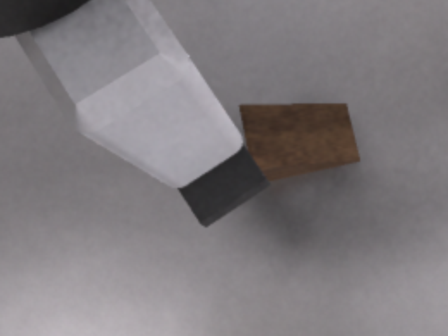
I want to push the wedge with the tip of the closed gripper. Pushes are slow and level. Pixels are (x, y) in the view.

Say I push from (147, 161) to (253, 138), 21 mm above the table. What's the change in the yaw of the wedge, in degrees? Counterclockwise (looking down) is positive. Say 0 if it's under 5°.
0
